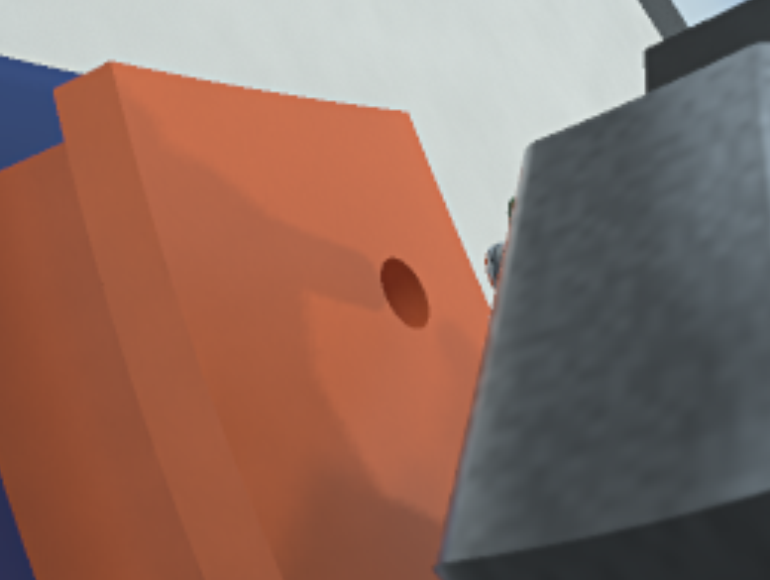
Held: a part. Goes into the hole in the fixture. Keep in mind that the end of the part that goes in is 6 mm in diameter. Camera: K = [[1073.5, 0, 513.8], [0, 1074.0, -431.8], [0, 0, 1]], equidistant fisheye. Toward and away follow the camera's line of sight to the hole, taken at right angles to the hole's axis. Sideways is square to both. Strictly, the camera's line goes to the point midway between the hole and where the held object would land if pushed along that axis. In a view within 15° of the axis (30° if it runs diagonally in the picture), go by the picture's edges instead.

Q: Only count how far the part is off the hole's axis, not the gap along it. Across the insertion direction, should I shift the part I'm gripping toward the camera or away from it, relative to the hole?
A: I should shift it toward the camera.
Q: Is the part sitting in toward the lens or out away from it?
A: out
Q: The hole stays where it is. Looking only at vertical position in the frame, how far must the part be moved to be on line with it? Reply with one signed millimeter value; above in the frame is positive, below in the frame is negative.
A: +1.8 mm
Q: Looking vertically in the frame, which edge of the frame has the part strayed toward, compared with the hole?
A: The bottom edge
